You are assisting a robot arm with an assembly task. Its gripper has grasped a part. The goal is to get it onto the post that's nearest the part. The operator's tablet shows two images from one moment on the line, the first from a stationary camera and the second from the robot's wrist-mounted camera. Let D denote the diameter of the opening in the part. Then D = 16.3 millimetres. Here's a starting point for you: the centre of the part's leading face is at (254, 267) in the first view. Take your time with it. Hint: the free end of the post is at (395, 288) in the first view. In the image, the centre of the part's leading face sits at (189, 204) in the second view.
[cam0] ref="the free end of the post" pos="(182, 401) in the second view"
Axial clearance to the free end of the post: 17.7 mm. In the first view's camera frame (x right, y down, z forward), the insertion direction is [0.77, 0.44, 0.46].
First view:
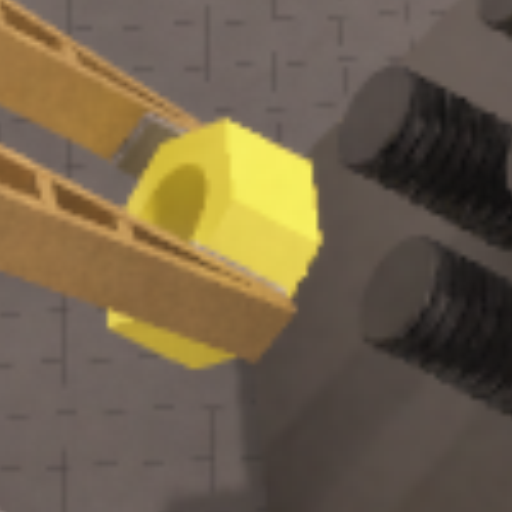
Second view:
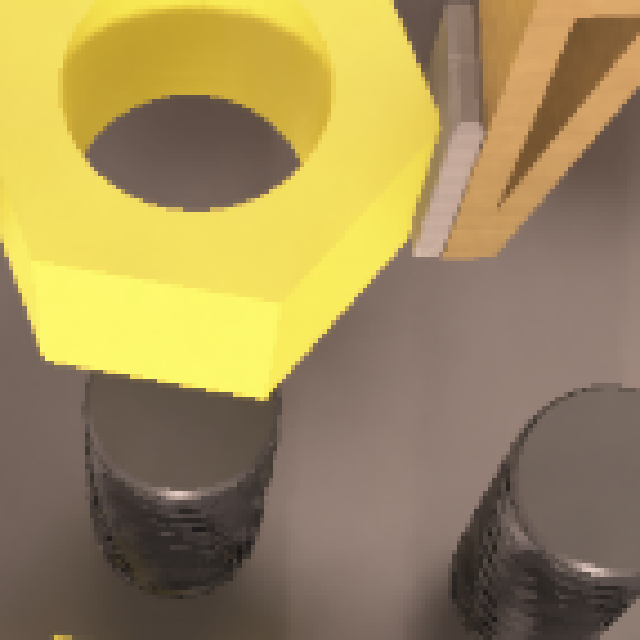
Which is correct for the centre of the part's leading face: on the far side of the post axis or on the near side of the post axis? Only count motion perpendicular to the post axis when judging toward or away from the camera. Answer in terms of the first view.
far side
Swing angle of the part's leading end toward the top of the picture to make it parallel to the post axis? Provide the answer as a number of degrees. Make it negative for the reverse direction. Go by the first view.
0
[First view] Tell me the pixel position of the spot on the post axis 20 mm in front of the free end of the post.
(269, 223)
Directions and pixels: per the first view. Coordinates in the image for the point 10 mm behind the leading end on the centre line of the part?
(190, 235)
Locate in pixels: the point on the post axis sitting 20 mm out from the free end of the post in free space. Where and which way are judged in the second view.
(190, 276)
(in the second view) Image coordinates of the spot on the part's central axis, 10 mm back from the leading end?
(194, 119)
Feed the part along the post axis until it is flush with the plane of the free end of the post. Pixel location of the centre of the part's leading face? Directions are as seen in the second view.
(183, 324)
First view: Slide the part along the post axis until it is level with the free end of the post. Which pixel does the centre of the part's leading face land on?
(365, 324)
